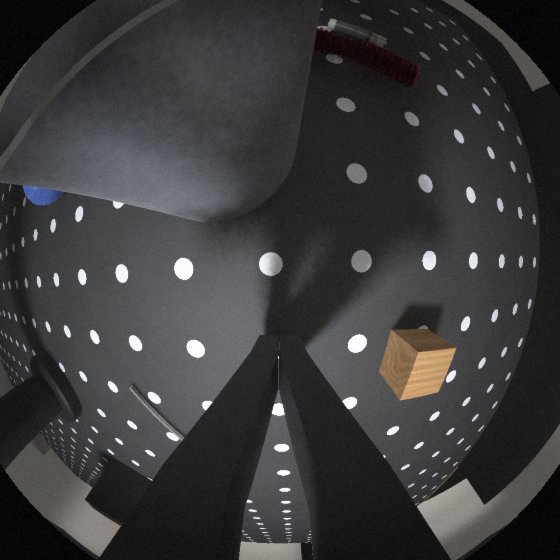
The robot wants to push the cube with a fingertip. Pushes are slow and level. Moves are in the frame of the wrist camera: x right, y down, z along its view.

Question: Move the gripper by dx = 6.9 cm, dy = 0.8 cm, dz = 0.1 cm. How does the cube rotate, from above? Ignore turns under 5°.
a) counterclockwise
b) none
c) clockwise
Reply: b

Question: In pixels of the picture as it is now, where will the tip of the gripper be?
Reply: (401, 357)

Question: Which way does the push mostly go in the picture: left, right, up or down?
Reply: right

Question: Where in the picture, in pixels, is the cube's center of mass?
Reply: (416, 361)
